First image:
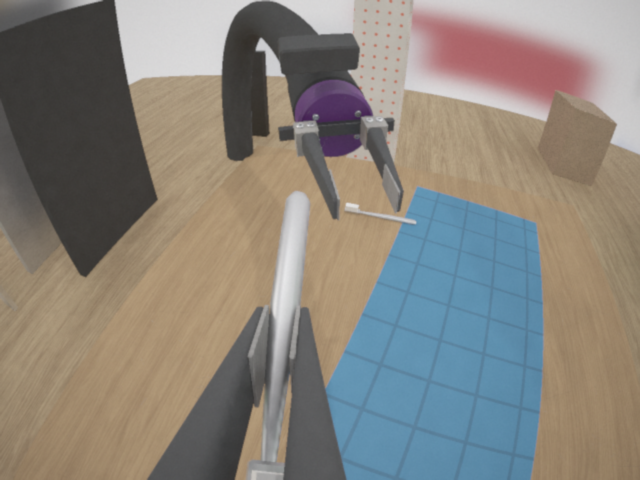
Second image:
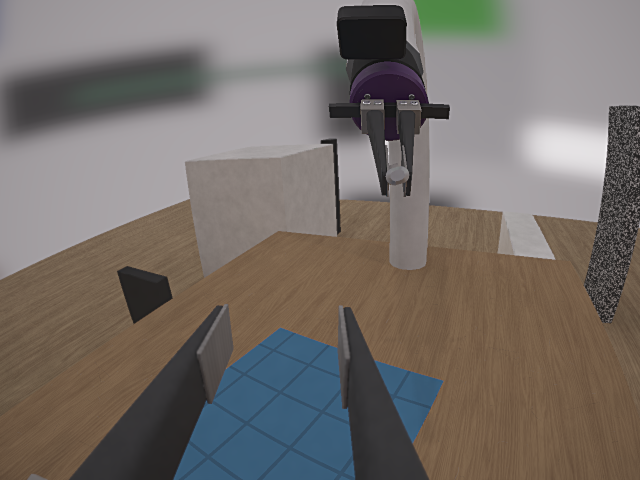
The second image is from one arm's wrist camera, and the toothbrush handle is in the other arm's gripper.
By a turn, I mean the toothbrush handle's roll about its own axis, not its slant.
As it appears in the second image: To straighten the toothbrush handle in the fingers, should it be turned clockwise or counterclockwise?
clockwise

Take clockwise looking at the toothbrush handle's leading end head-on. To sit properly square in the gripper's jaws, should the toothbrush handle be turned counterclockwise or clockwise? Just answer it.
clockwise

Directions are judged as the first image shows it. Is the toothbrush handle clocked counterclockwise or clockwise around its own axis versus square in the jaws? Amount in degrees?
18 degrees clockwise
